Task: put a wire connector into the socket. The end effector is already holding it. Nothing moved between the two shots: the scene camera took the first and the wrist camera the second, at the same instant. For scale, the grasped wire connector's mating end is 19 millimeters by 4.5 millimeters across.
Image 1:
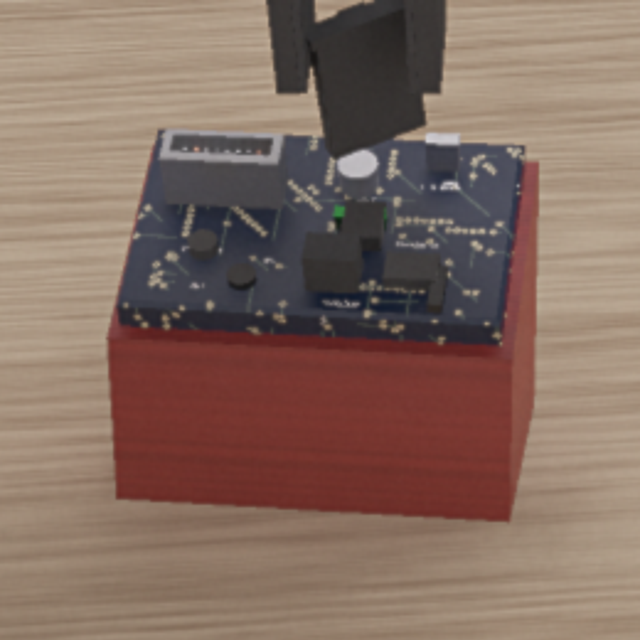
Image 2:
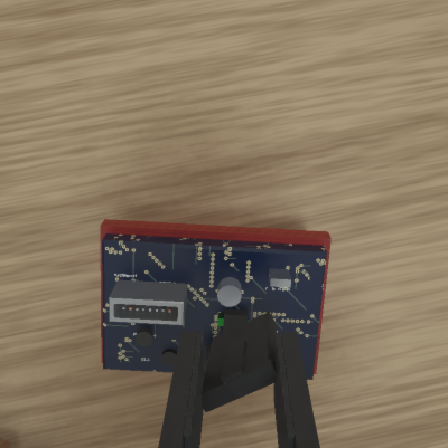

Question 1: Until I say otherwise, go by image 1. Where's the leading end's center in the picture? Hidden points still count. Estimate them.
x=376, y=137

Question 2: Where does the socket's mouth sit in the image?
x=221, y=144

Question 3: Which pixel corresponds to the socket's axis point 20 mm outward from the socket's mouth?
x=210, y=63

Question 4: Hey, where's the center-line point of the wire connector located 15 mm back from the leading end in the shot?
x=366, y=73

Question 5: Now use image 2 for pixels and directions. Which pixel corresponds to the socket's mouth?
x=145, y=312

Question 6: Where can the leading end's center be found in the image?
x=244, y=330

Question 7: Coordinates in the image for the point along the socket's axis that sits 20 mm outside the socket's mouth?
x=132, y=351

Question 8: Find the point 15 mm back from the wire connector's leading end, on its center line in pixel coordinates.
x=241, y=359

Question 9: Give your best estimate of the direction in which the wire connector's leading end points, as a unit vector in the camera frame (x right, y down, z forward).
[0.07, -0.19, 0.98]

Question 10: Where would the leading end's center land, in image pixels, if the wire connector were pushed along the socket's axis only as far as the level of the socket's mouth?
x=244, y=321

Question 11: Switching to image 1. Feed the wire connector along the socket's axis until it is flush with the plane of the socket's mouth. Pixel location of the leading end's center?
x=378, y=156

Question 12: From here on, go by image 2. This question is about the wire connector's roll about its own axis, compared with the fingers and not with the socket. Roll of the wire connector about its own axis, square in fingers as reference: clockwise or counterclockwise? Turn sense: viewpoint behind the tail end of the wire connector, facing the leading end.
counterclockwise

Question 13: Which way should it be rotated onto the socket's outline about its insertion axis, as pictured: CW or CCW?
CW

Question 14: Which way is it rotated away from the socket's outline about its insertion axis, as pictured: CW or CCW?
CCW

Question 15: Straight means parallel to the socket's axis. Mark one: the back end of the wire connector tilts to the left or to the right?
left

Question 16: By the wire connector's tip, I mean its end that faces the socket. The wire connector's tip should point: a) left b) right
a

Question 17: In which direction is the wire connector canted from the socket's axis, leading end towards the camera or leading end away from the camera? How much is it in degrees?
3° away

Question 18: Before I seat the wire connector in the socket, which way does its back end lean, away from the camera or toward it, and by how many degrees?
Toward the camera, by 3 degrees.

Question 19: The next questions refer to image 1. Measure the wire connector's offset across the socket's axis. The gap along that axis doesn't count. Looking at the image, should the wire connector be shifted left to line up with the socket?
Yes

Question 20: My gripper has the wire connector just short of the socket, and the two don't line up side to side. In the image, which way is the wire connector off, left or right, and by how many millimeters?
Right, 29 mm
